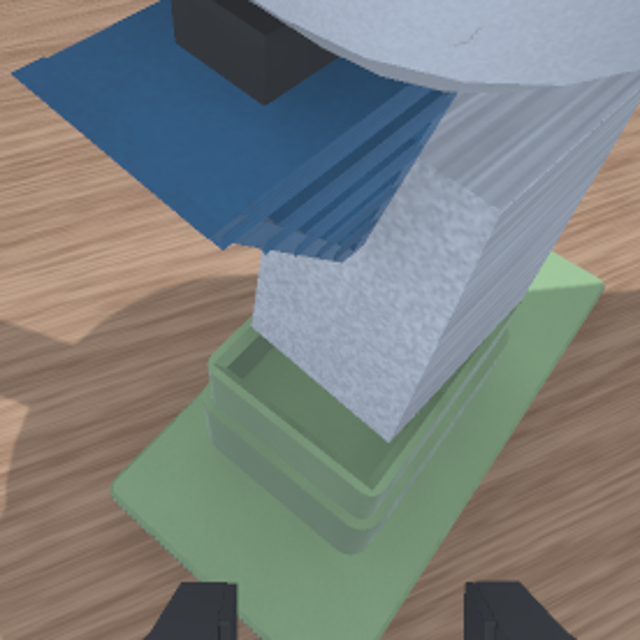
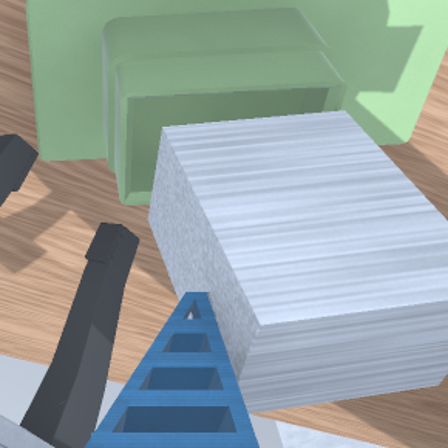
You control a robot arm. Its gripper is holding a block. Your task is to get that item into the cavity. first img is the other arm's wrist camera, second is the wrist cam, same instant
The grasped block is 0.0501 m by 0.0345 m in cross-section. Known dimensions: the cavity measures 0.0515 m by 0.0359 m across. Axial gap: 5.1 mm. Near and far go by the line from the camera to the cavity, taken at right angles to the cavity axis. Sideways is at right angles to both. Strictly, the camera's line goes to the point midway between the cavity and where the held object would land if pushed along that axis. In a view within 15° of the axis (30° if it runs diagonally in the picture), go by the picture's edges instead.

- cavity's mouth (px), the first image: [371, 328]
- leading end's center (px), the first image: [395, 311]
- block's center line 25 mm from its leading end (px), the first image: [427, 226]
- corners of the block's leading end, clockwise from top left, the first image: [251, 327], [400, 213], [523, 297], [388, 443]
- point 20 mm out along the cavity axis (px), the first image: [385, 275]
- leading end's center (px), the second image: [241, 166]
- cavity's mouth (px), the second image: [224, 148]
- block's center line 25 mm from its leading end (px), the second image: [284, 236]
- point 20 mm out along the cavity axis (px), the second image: [244, 200]
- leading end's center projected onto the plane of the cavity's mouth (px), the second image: [236, 154]
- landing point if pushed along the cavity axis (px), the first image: [391, 324]
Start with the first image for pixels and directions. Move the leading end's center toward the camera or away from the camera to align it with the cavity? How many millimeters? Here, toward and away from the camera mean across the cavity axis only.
2.5 mm toward
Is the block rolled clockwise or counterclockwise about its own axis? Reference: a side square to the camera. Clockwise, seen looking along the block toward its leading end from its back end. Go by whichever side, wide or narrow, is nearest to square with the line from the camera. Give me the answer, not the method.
clockwise
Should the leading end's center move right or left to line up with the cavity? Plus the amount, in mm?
3.7 mm left
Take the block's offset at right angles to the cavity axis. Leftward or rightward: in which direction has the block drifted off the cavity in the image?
Rightward
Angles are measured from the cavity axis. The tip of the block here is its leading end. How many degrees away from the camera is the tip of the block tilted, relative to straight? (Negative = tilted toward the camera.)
-8°
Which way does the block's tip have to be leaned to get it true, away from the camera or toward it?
Away
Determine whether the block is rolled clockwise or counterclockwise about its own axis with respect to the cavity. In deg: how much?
4° clockwise
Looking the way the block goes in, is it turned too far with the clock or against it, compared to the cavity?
With it
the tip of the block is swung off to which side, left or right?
left
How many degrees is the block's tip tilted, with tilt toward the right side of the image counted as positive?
-3°
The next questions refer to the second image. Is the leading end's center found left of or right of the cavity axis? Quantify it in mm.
2.5 mm right
